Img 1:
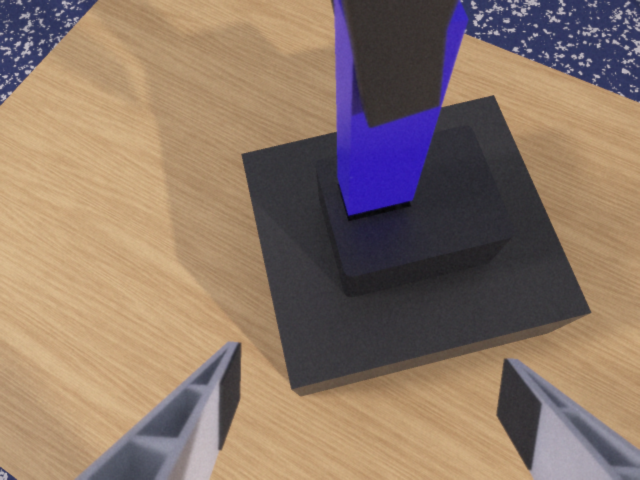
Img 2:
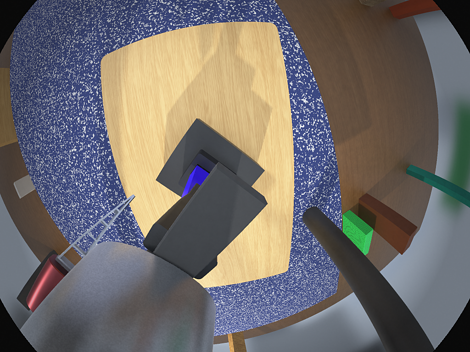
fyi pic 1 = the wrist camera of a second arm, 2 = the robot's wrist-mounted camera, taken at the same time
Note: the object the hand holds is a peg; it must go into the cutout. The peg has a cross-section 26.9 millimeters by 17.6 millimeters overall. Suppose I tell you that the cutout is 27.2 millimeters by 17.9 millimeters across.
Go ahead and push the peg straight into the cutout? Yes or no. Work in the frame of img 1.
Yes. It's lined up and straight, so slide it straight in.

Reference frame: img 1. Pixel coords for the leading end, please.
(374, 188)

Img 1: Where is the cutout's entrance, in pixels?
(374, 195)

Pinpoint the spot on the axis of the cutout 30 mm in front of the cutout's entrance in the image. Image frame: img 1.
(378, 159)

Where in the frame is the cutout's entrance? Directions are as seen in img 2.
(202, 174)

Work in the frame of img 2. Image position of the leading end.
(201, 175)

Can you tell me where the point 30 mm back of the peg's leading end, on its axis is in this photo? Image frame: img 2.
(199, 184)

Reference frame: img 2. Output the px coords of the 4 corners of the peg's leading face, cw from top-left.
(197, 165), (213, 176), (205, 186), (189, 175)

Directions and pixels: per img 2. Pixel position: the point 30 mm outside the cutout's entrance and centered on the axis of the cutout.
(200, 182)

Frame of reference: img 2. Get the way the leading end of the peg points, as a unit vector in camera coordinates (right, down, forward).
[-0.12, -0.34, 0.93]

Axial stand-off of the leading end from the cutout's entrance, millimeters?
6.2 mm

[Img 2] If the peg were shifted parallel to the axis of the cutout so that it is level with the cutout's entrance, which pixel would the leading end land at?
(201, 174)

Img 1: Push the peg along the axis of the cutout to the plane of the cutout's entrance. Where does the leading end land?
(373, 195)
